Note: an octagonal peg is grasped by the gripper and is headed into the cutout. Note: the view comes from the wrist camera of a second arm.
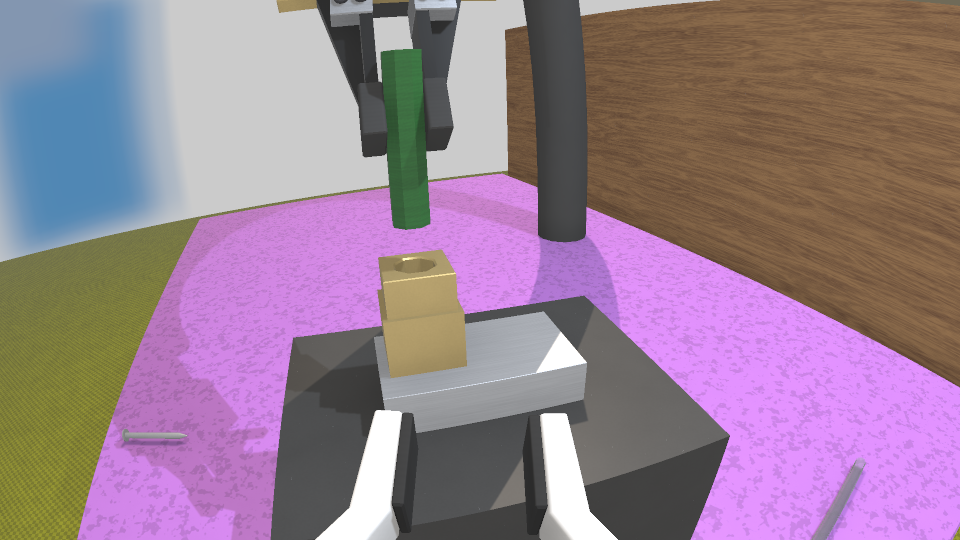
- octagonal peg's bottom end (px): [411, 223]
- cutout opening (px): [414, 264]
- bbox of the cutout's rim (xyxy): [394, 257, 435, 272]
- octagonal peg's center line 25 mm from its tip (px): [406, 160]
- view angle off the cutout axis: 68.6°
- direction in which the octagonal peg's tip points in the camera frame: [0.03, 0.92, 0.38]
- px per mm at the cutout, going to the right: 2.5
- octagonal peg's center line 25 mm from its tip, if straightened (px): [406, 160]
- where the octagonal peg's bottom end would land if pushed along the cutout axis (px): [414, 264]
